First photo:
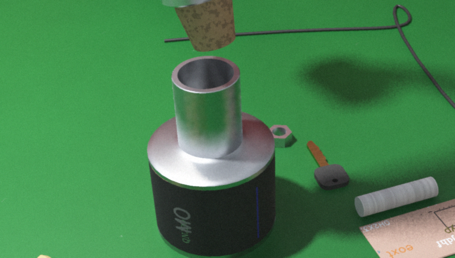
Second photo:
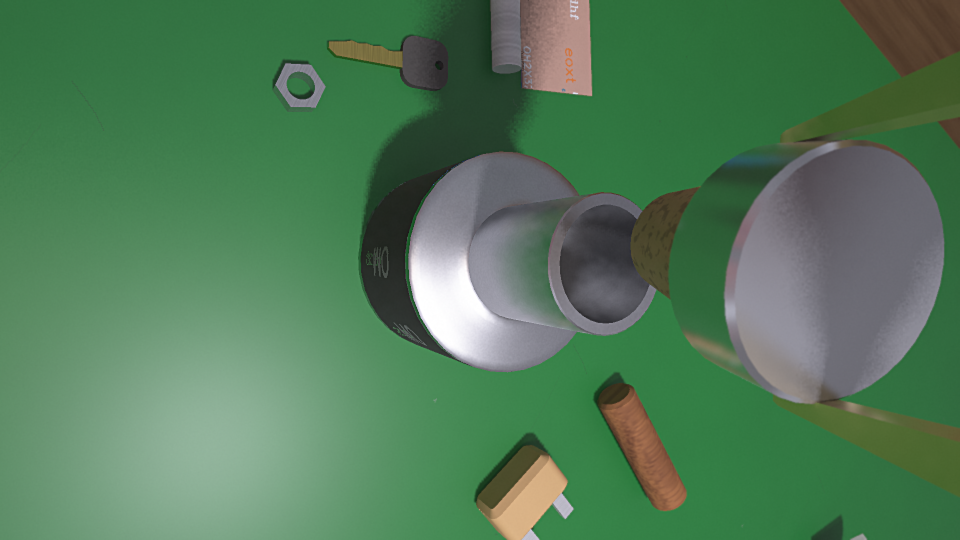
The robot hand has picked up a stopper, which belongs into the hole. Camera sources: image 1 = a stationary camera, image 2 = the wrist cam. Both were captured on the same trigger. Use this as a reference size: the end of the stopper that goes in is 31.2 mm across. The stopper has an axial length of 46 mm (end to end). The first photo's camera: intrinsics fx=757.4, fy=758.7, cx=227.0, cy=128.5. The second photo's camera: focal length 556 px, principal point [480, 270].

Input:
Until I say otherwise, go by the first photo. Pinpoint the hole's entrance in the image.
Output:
[205, 73]

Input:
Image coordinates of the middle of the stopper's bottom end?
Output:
[214, 42]

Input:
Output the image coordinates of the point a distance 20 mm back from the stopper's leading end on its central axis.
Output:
[205, 8]

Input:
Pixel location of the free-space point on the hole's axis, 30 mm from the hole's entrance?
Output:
[202, 26]

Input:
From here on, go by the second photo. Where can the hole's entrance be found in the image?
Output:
[608, 264]

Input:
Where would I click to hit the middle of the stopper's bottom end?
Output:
[674, 241]

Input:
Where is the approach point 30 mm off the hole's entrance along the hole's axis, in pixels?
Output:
[698, 265]

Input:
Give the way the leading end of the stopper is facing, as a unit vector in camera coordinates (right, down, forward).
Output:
[-0.26, -0.18, 0.95]

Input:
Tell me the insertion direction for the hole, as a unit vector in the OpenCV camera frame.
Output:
[-0.46, -0.02, 0.89]

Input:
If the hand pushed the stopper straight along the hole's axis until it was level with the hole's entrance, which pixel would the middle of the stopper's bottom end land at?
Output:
[616, 243]

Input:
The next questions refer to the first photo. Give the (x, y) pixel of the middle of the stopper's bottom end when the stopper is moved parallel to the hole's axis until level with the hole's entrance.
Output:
[216, 74]

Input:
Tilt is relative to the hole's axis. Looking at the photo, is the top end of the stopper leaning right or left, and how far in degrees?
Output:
Left, 11.5°

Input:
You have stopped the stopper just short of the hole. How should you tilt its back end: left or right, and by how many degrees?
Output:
Right, 11.5°

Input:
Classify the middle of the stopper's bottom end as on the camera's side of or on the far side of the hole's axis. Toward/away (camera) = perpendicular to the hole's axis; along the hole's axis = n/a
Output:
Camera's side

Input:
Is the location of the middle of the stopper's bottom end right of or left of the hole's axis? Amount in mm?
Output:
Right, 6.2 mm

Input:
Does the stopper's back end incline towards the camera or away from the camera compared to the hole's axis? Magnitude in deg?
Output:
Away, 9.7°

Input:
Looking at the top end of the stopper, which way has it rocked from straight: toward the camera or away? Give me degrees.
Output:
Away from the camera, 9.7°
